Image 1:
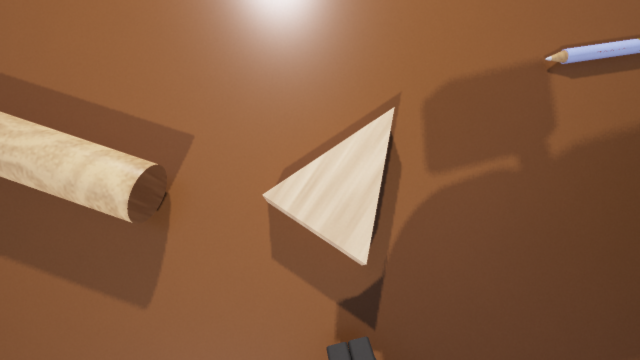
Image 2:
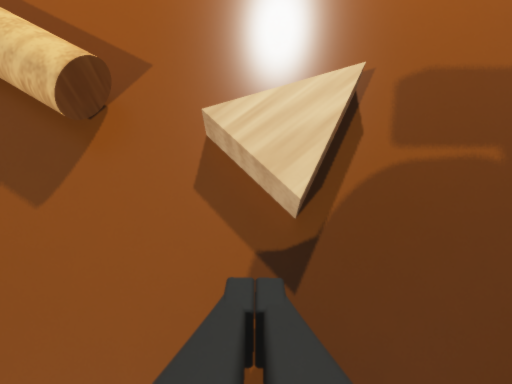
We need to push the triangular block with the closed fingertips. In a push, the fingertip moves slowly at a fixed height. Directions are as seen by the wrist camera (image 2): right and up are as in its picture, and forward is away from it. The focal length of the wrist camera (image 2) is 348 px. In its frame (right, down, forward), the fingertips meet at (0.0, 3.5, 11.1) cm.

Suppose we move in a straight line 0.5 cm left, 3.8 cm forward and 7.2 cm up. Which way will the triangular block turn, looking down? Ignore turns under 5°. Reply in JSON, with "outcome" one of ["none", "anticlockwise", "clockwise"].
{"outcome": "clockwise"}

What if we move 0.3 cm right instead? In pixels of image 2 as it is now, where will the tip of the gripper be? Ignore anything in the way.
(263, 302)

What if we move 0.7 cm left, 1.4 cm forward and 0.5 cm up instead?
(235, 274)

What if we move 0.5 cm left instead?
(240, 302)

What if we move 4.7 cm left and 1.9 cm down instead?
(107, 362)

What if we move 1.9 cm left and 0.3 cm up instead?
(194, 291)
